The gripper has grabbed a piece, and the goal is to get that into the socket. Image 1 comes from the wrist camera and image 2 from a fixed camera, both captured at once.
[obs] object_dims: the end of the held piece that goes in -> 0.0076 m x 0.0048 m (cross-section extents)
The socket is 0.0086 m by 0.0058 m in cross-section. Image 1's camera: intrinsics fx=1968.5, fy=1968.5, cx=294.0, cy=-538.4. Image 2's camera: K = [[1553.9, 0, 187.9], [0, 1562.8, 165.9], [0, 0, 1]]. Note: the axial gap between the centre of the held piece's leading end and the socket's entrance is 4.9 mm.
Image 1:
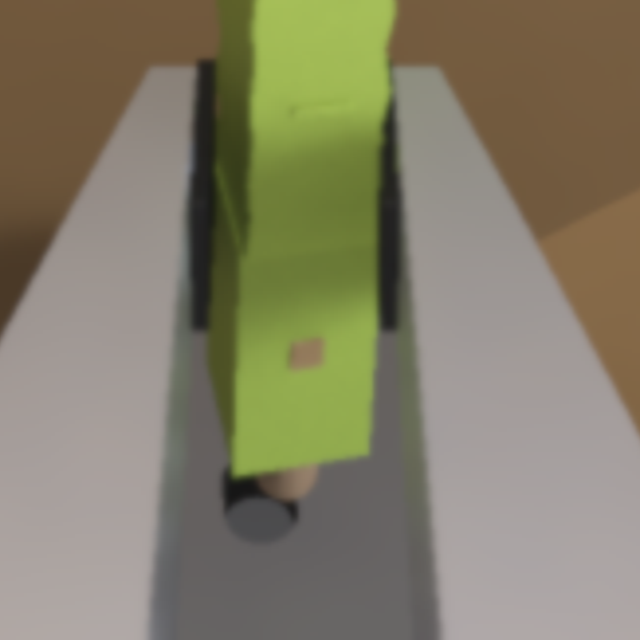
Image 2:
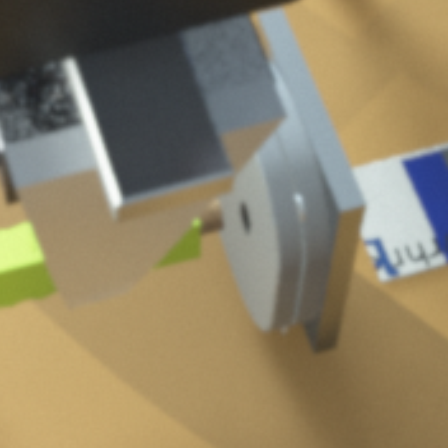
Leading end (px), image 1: x=282, y=461
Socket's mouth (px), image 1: x=259, y=496
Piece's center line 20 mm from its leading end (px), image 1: x=290, y=256
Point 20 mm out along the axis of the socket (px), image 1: x=260, y=300
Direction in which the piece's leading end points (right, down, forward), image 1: [-0.03, 0.94, 0.35]
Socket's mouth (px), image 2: x=245, y=217
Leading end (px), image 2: x=220, y=214
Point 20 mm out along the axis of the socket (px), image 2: x=151, y=243
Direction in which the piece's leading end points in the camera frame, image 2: [0.96, -0.24, 0.15]
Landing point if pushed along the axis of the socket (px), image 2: x=243, y=208
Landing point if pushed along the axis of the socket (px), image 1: x=281, y=508
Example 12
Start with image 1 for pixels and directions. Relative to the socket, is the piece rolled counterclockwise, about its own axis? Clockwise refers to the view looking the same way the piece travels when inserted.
Yes
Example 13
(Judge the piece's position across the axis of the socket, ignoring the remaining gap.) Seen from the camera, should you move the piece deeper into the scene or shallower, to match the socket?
Deeper
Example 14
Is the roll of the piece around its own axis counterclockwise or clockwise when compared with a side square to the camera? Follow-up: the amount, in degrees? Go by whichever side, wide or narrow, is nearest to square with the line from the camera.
14° counterclockwise
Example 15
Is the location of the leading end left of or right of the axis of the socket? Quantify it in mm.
1.8 mm right
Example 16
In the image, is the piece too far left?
No
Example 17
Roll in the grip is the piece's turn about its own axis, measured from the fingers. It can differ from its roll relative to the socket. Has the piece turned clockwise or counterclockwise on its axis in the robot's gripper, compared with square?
Counterclockwise
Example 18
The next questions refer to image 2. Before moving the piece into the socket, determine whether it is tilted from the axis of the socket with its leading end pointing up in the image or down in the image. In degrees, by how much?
1° down
